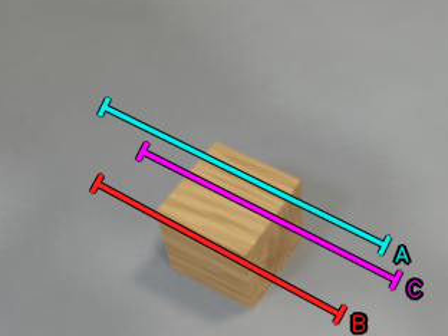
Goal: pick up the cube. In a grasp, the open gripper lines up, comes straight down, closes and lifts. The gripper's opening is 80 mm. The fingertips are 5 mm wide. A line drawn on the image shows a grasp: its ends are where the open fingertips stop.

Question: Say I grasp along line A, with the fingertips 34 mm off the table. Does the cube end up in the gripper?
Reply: No.
